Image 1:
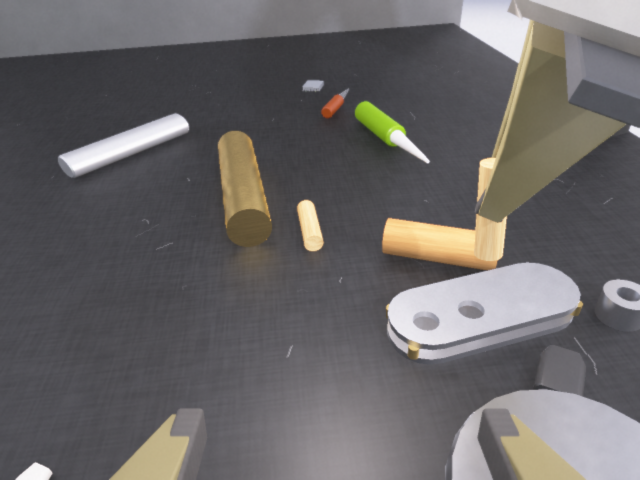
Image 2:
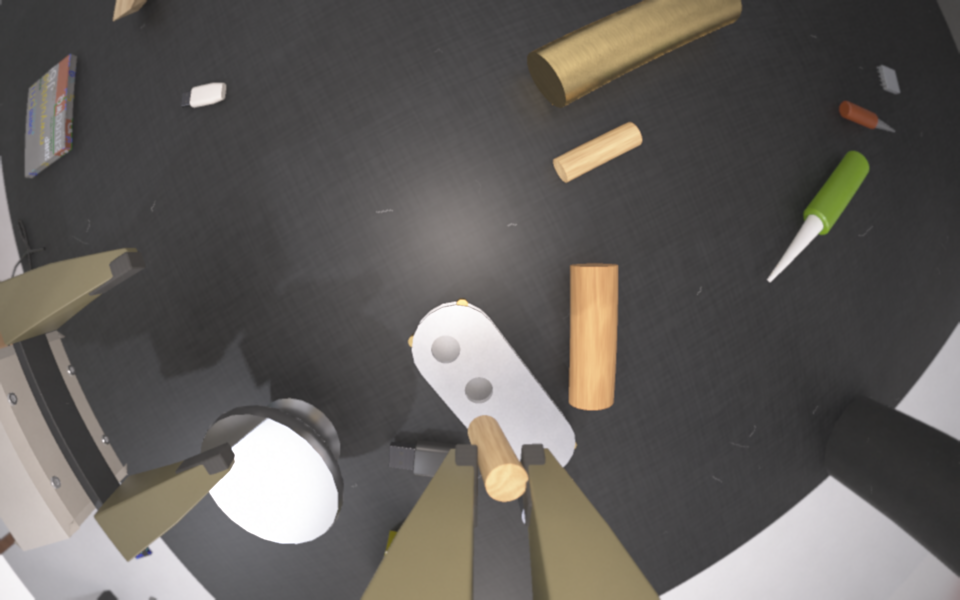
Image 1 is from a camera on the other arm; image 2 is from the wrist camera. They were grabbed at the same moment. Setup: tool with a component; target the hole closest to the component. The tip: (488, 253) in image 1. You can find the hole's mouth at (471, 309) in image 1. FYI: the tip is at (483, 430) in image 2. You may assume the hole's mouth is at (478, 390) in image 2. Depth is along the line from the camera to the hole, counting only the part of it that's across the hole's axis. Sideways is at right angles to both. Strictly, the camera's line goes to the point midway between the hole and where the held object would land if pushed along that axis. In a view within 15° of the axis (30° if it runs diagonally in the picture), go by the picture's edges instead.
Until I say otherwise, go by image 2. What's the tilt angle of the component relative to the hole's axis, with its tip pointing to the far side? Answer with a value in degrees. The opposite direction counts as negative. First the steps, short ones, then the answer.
Tip at (483, 430)
30 mm back along its center line: (499, 466)
If it were straight, that would be at (490, 475)
The difference has a component of 7.2 px to the near side
At about 2.91 px/mm, that's 7.2 / 2.91 = 2.5 mm
Its rear end leans asin(2.5 / 30) = 5° that way, so its tip points to the far side
So: 5
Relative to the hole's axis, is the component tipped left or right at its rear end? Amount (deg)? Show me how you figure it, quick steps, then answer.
Tip at (483, 430)
30 mm back along its center line: (499, 466)
If it were straight, that would be at (490, 475)
The difference has a component of 10.3 px right
At about 3.55 px/mm, that's 10.3 / 3.55 = 2.9 mm
Its rear end leans asin(2.9 / 30) = 6° that way, so its tip points left
So: Right, 6 degrees
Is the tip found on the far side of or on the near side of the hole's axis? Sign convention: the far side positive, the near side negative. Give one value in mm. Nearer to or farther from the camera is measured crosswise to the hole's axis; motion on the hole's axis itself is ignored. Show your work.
Image 2: tip at (483, 430), hole at (478, 390)
Image 1: tip at (488, 253), hole at (471, 309)
Let g be the gap along the axis, d the offset away from image 2's camera, and s the offset to the right in image 2
s ≈ -0.4 mm
In image 2 it looks 14.1 mm out along the axis: 0.36 g + 0.93 d = 14.1
In image 1 it looks 24.2 mm out along the axis: 0.73 g + 0.11 d + 0.68 s = 24.2
Solving: g = 33.2 mm, d = 2.3 mm
So: 2.3
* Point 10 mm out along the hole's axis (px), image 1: (474, 293)
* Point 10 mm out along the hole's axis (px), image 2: (480, 399)
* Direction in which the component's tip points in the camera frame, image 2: [-0.14, -0.05, 0.99]
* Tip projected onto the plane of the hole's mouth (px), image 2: (478, 395)
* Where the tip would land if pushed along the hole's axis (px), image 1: (476, 310)
